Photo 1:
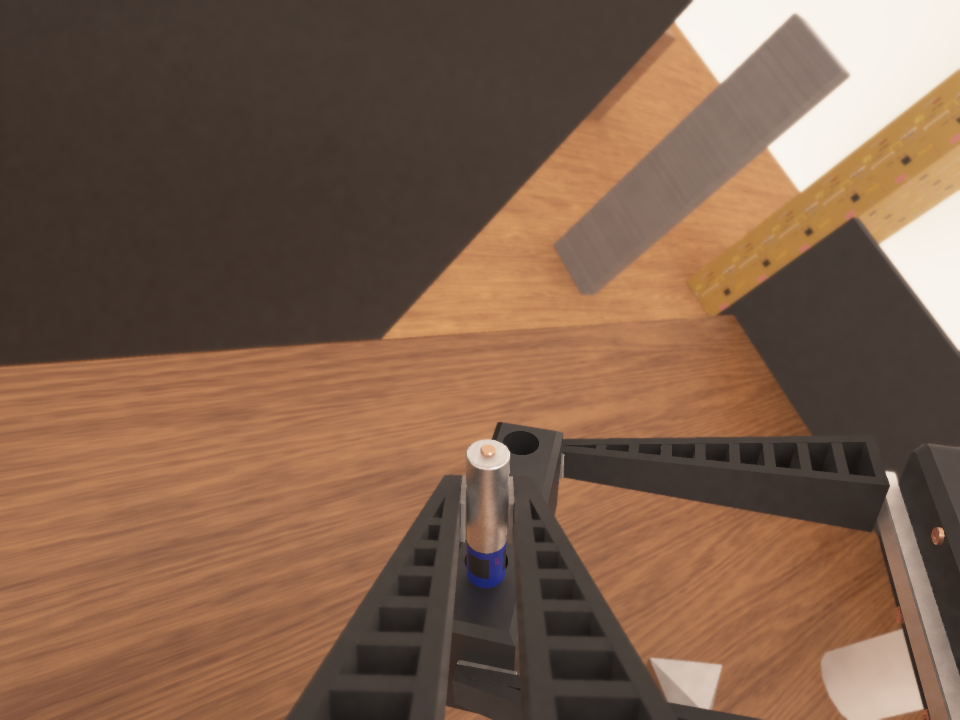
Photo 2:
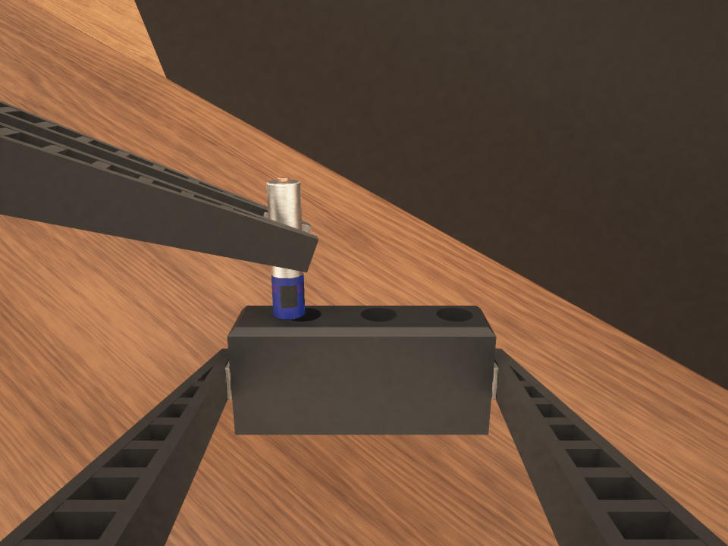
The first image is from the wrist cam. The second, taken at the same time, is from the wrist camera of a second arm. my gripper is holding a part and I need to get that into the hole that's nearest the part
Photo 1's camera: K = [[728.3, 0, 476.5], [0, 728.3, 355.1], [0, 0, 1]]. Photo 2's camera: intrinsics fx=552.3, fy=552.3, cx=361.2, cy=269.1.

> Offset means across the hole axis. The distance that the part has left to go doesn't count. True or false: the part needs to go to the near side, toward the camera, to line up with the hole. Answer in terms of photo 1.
False
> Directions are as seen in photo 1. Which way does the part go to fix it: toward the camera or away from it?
Away from the camera, 4.6 mm.
